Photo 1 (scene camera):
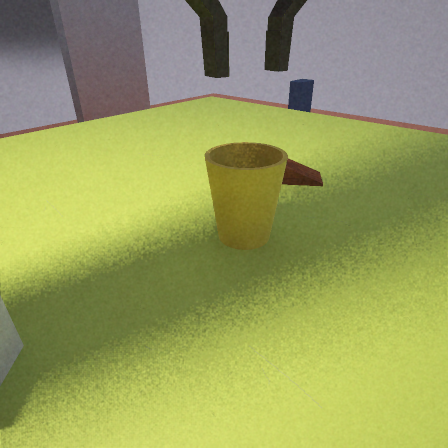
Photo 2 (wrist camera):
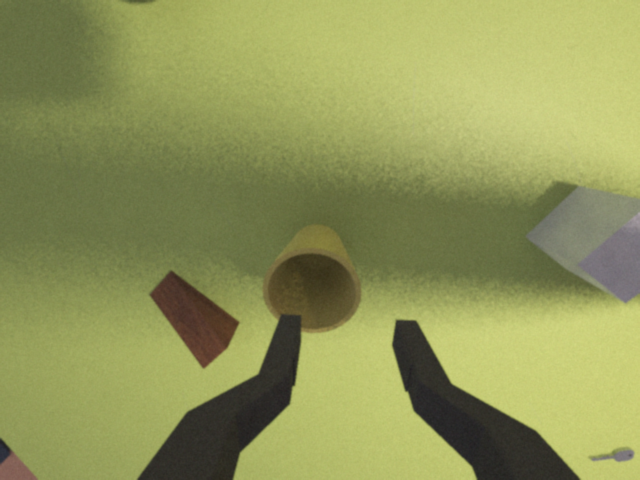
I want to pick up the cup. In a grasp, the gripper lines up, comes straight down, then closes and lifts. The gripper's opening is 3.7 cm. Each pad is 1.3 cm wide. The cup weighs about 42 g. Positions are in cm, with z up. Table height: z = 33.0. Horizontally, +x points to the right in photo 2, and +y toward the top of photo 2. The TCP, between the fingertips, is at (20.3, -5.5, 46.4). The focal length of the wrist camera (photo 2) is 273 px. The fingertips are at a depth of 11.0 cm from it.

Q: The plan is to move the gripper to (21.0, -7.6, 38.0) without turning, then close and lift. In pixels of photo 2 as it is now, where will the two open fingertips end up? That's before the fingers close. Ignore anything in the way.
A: (323, 275) and (374, 277)

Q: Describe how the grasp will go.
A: It's held firmly, and lifts cleanly.
